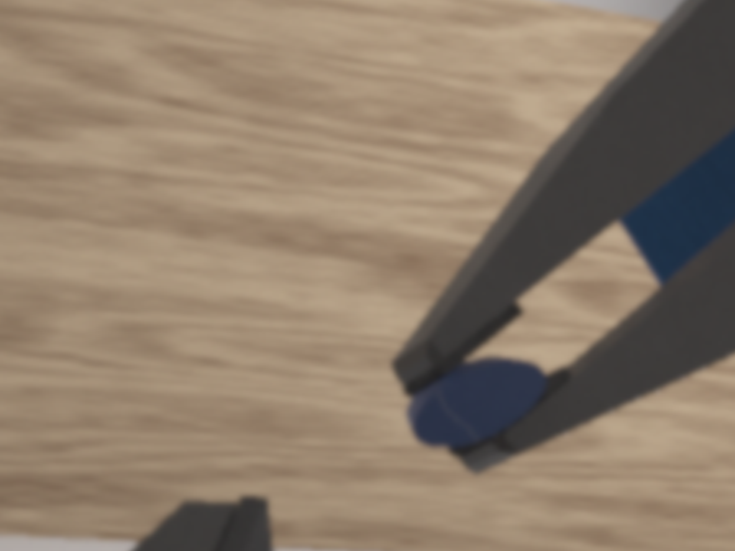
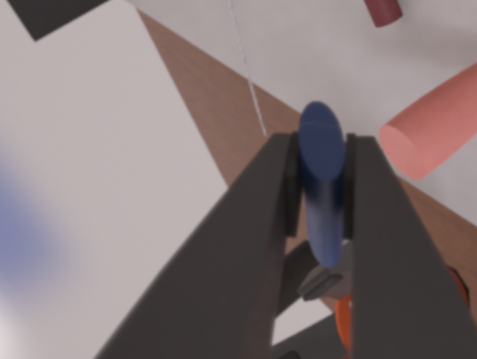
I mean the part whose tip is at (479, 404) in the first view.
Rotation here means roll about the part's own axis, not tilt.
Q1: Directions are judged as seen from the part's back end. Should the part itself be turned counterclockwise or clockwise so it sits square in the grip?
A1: Clockwise
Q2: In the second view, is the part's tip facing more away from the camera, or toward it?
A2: Away
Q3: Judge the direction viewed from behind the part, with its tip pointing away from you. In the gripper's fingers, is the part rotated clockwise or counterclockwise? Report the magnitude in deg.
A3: 12° counterclockwise
